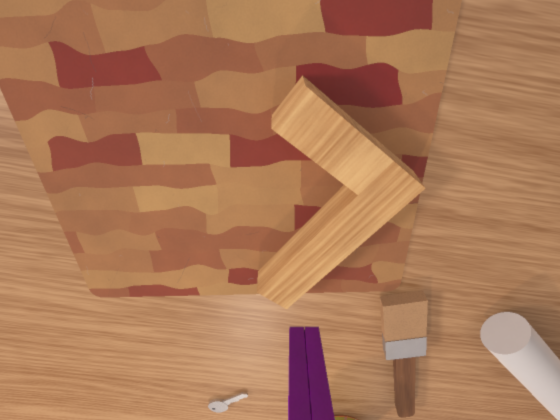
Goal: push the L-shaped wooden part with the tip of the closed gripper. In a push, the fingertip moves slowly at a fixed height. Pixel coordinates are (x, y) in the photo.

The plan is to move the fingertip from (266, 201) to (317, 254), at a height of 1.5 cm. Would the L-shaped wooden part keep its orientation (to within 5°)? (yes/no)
no
